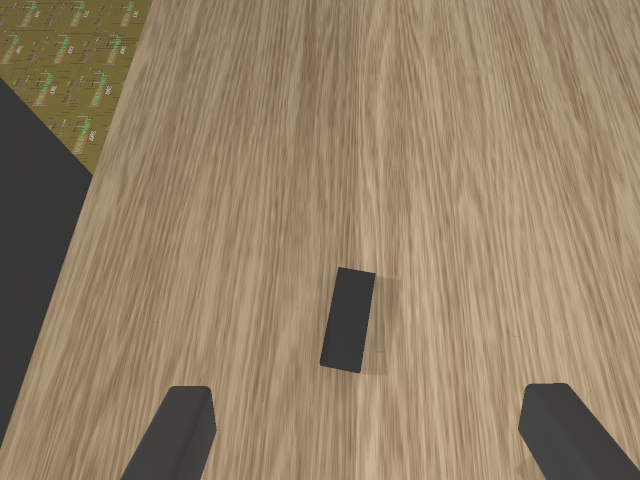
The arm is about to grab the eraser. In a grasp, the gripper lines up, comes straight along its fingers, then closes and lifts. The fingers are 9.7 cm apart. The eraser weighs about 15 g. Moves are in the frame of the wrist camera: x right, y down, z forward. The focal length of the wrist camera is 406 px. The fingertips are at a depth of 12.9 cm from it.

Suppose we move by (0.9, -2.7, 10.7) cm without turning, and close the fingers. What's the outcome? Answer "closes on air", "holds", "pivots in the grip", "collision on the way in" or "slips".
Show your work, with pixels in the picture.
Open fingertips: (277, 287) and (444, 284)
Their height above the table: 2.5 cm
Way in: clear.
Between the pads: nothing. They close 0.8 cm short of it.
Answer: closes on air
